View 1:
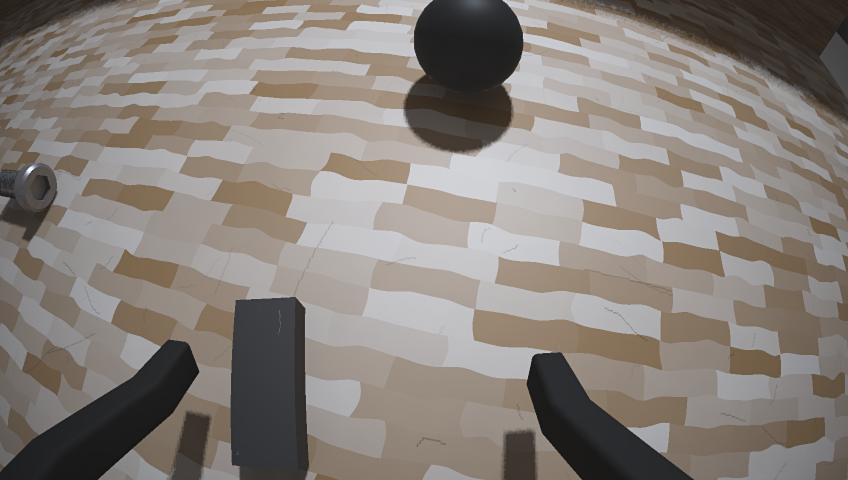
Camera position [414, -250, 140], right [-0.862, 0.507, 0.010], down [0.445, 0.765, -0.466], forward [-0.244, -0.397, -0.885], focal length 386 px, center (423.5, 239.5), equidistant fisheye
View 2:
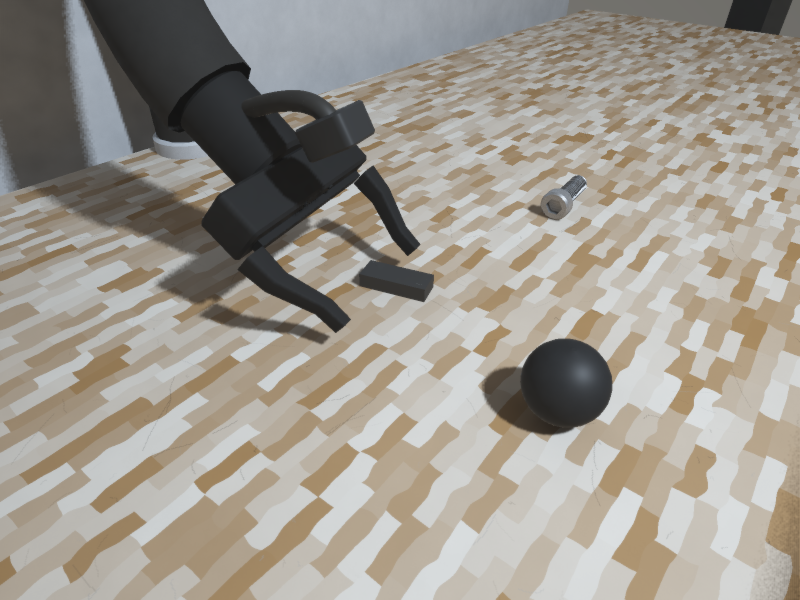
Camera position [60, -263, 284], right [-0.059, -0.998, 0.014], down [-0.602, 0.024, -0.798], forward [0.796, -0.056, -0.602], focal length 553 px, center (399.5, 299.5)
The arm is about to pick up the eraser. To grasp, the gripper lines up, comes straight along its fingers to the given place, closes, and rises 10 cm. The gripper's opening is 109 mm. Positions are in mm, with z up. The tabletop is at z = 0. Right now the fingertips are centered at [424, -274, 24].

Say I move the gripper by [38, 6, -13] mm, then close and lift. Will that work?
Yes

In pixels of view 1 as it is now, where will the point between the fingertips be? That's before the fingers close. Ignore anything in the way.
[267, 442]
